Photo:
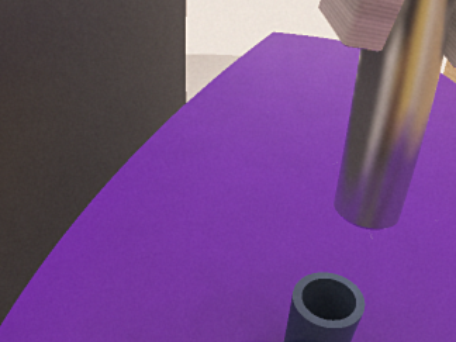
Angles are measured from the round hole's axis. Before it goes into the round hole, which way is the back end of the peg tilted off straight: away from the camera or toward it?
The back end is tilted 2° away from the camera.
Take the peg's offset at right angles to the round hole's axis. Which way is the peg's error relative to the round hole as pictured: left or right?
Right
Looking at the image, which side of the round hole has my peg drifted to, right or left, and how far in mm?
Right, 3.7 mm
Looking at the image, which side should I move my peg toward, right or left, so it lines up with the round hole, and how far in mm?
Left, 3.7 mm
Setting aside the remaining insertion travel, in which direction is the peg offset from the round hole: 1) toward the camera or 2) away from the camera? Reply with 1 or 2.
2
